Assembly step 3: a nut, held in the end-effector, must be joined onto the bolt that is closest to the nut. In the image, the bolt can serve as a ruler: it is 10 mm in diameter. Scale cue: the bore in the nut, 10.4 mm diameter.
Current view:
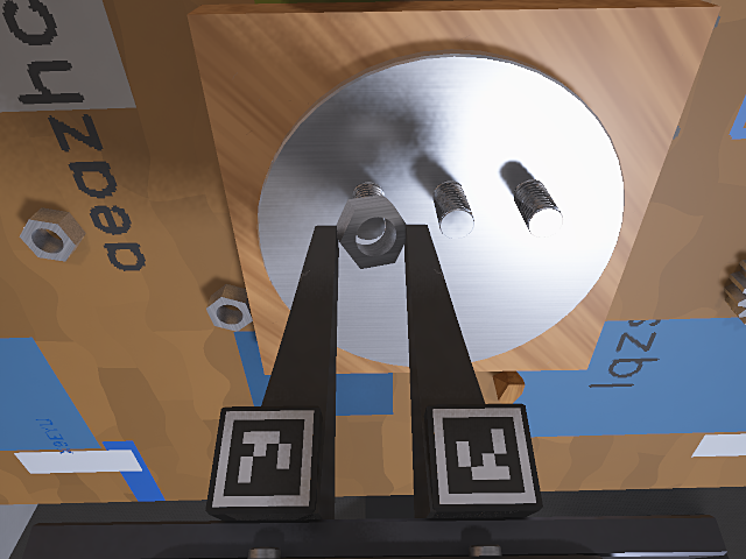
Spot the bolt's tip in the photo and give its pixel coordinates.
[368, 226]
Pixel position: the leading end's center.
[367, 226]
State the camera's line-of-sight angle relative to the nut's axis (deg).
24 deg
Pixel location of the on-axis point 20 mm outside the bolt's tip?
[368, 269]
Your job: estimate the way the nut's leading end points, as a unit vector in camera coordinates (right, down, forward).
[-0.27, -0.41, 0.87]
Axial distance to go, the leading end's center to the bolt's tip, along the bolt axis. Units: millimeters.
5 mm
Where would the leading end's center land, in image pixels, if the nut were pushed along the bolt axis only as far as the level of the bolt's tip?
[367, 216]
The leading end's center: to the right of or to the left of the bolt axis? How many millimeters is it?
0 mm
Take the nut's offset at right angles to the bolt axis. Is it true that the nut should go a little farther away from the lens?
Yes
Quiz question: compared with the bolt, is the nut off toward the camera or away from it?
Toward it
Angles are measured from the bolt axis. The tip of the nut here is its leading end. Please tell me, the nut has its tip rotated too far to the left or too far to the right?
Too far to the left.
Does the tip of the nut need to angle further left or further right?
Further right
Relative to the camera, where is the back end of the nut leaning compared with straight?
Toward the camera
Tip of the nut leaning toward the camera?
No
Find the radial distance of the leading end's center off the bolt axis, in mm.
3 mm
